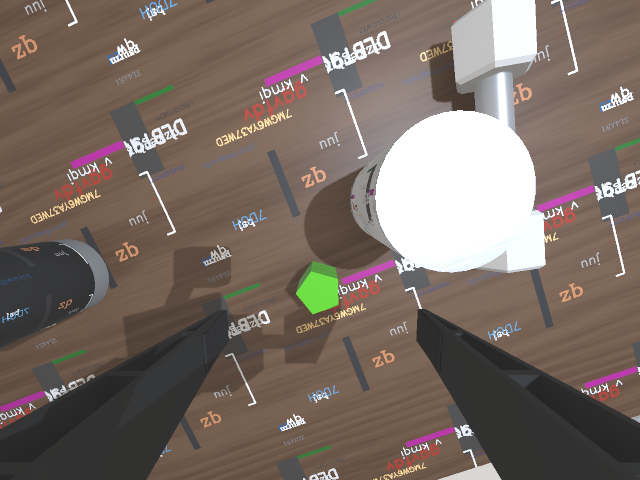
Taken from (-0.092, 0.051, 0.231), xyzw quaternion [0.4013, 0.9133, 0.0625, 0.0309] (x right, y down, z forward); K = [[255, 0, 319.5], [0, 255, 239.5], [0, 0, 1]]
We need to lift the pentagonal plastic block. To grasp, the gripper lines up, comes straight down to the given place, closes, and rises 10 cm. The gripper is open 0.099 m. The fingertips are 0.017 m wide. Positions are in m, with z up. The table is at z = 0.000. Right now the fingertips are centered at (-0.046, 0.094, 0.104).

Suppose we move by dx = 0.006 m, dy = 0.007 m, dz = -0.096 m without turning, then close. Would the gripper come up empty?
No
